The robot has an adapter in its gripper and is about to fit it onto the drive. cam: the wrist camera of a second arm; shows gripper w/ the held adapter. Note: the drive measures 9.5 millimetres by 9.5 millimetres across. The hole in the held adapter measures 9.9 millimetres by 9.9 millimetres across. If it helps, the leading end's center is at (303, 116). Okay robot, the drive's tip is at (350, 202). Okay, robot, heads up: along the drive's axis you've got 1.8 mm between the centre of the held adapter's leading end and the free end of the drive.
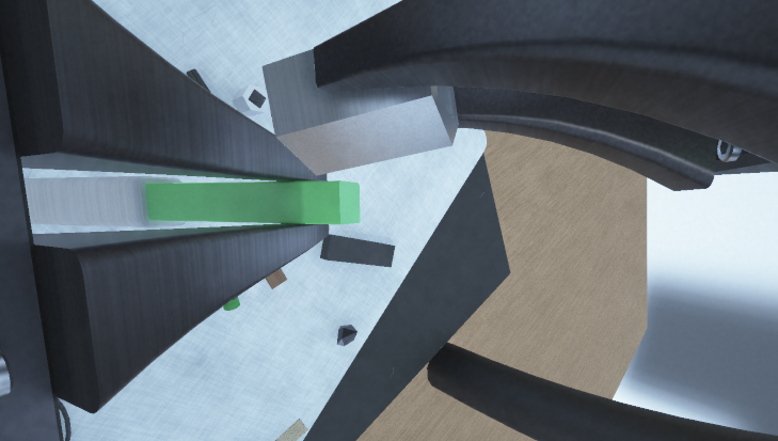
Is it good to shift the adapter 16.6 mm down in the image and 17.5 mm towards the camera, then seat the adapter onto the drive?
No. That move goes the wrong way. Tilt the adapter's back end 9.8° down in the image, pivoting on its leading end. Move the adapter 16.6 mm down in the image and 17.5 mm away from the camera. Then guide it straight on.

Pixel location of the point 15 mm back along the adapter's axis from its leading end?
(384, 93)

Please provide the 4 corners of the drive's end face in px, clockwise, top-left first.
(339, 180), (359, 182), (360, 222), (340, 224)

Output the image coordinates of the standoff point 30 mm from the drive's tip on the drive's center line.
(481, 203)

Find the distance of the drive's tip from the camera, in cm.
8.5 cm

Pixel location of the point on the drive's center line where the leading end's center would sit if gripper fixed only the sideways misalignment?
(357, 202)

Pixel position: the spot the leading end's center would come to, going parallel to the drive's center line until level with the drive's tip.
(294, 116)

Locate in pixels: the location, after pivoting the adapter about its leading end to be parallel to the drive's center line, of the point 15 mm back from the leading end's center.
(385, 110)

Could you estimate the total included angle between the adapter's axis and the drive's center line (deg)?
9.8°

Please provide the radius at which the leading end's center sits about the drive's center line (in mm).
24.1 mm
